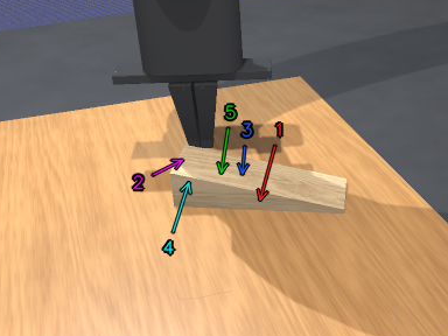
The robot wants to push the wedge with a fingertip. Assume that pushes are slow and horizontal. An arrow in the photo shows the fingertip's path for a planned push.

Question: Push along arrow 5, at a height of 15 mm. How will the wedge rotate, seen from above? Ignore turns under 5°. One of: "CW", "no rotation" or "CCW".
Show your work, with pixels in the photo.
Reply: The push goes from (228, 128) to (221, 172).
In the photo, it goes mostly down.
The center of mass is at (240, 182). Projected to the push's height, it's at (239, 172).
The push's line passes left of the center of mass.
Pushing down, left of the center of mass, turns it counterclockwise.
Answer: CCW
